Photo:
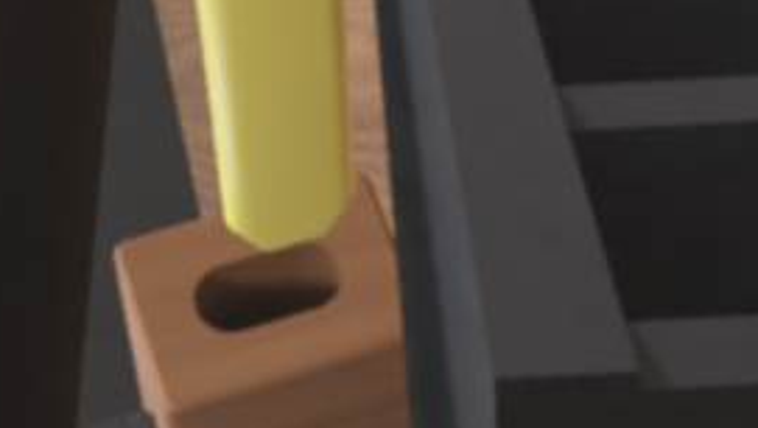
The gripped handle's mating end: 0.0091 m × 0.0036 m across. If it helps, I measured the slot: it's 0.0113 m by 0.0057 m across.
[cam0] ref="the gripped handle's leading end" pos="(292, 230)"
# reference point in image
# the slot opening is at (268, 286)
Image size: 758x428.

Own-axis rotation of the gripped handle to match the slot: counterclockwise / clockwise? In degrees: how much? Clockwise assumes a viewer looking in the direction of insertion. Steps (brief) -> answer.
Across its leading end, its midline runs from (255, 240) to (329, 219)
Matched to the slot, that would run from (256, 241) to (329, 218)
So it's rolled about 0°
Answer: 0 deg
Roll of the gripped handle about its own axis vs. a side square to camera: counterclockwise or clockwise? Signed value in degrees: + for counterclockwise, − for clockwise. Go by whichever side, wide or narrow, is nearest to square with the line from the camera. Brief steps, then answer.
Across its leading end, its midline runs from (255, 240) to (329, 219)
Square to the camera, that would run from (254, 233) to (331, 226)
So it's rolled about 13° counterclockwise
Answer: 13
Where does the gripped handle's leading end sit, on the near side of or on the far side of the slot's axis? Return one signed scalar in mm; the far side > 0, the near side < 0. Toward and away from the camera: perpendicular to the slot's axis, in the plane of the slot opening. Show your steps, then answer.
Leading end at (292, 230), slot at (268, 286)
Gap along the axis ≈ 11.7 mm
Pushed straight in, it lands at (300, 307)
Its miss has a component of 24.0 px to the near side
Scale that way ≈ 12.23 px/mm
Offset = 24.0 / 12.23 = 2.0 mm
Answer: -2.0
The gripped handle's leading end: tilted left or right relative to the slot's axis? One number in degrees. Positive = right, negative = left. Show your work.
Leading end at (292, 230)
20 mm back along its center line: (278, 78)
If it were straight, that would be at (278, 78)
The difference has a component of 0.0 px left
At about 15.55 px/mm, that's 0.0 / 15.55 = 0.0 mm
Its rear end leans asin(0.0 / 20) = 0° that way
Answer: 0
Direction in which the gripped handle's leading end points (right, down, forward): [0.08, 0.59, 0.80]
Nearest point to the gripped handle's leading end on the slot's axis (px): (259, 208)
